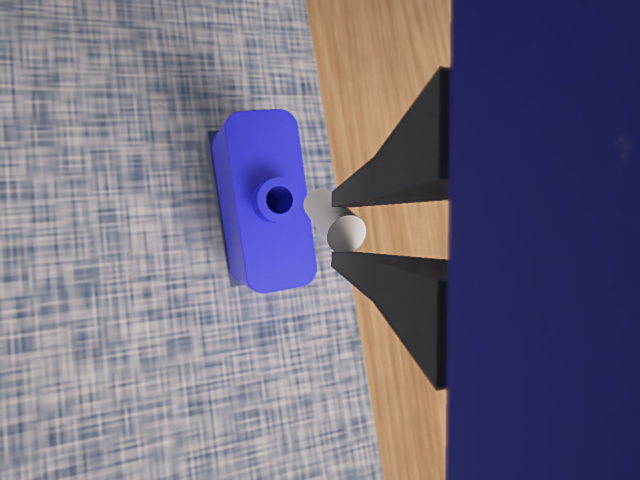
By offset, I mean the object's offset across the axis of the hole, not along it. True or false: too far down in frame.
True
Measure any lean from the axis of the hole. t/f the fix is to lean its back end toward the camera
false
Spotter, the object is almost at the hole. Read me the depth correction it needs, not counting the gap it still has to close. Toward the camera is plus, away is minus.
+2.0 mm
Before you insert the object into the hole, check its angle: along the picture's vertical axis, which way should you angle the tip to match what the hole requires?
Down
